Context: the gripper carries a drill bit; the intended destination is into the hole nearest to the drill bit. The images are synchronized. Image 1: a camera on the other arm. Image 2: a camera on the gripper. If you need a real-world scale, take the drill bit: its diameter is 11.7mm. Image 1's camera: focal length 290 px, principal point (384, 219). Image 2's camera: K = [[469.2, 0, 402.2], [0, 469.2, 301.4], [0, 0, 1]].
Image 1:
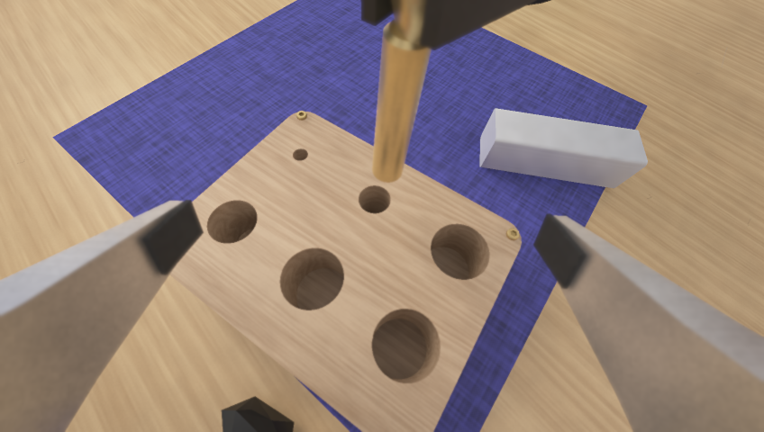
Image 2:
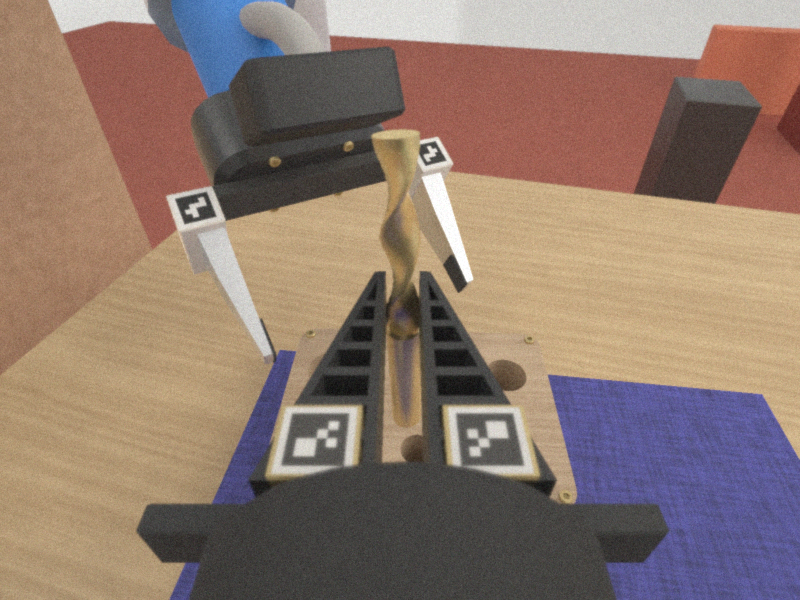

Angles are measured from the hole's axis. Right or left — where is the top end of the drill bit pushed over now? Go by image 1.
It is pushed over to the right.
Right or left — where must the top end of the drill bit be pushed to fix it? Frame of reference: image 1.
It must be pushed to the left.
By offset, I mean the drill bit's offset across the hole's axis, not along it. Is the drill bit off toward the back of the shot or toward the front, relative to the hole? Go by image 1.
Toward the front
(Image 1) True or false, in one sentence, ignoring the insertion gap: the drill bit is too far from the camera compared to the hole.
False, it is not too far from the camera.
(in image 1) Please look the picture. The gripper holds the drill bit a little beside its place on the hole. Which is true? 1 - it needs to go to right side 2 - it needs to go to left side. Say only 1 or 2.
2
